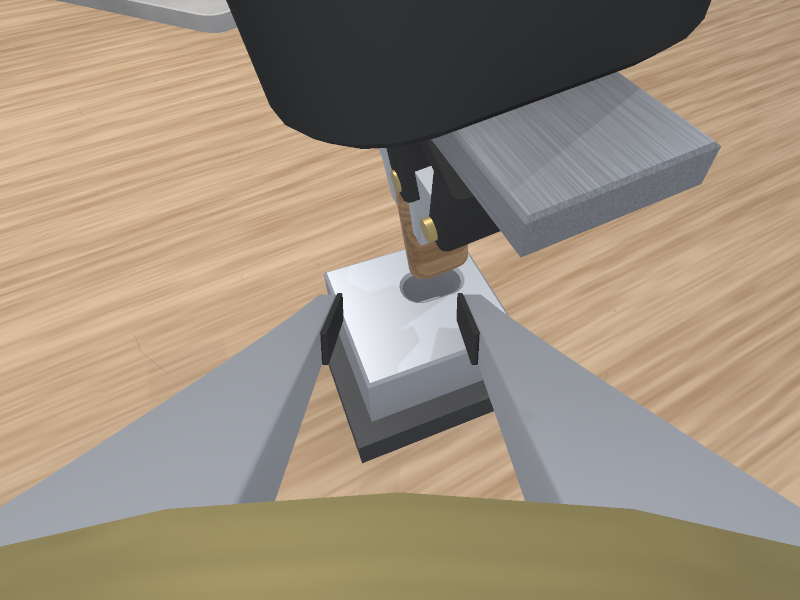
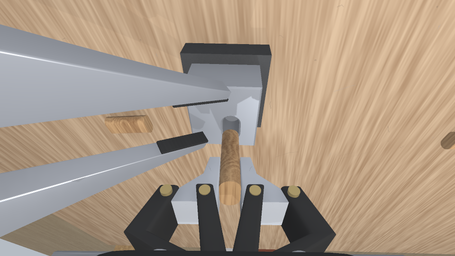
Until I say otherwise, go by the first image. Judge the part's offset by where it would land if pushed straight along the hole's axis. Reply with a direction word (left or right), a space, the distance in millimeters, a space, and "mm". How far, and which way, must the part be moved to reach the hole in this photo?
left 1.1 mm
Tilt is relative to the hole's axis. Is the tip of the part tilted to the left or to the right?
The tip is tilted to the right.
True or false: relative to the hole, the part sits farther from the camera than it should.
True
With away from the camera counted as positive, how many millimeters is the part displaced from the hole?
0.9 mm
